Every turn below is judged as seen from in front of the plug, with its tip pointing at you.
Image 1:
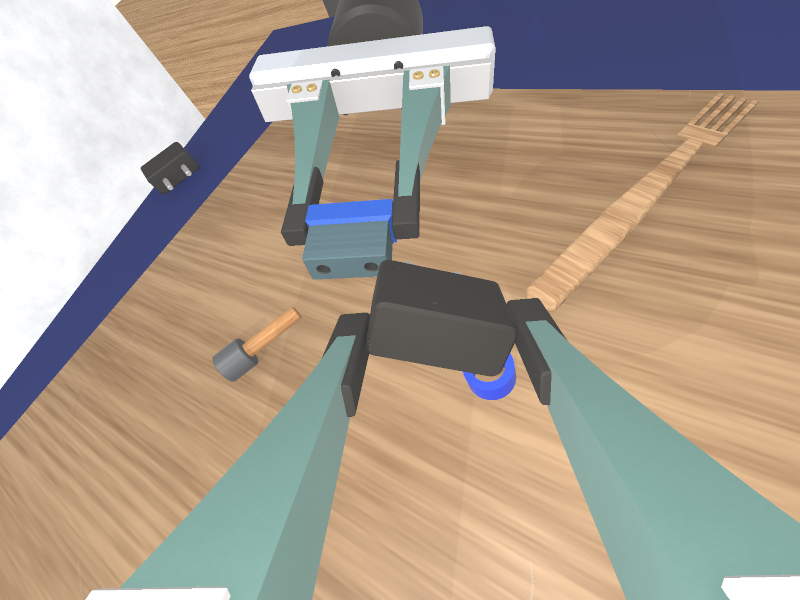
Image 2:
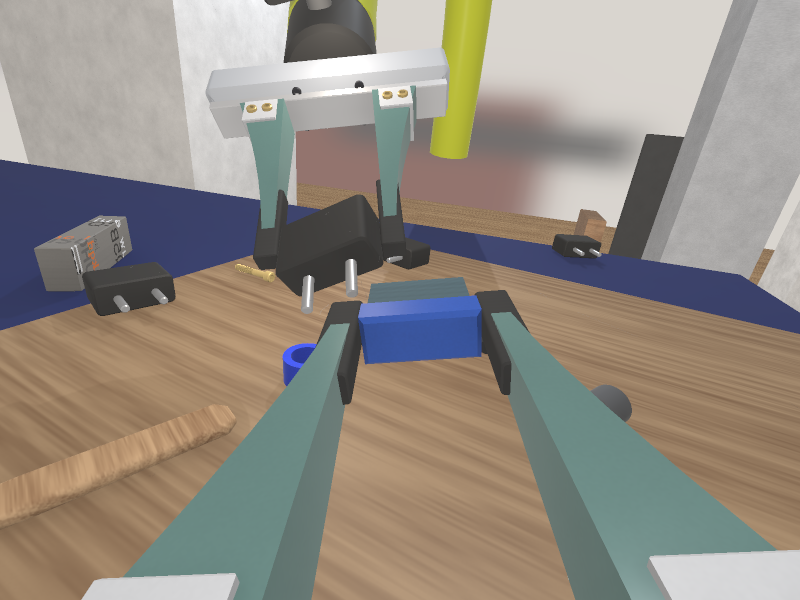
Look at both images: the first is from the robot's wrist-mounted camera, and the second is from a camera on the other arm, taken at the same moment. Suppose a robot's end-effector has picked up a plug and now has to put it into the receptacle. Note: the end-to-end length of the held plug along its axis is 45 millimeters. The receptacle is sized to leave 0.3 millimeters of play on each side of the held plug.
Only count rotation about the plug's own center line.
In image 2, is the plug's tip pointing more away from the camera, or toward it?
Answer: toward
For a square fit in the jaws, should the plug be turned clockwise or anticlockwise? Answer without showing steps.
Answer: clockwise
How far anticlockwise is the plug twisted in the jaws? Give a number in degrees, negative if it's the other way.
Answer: +19
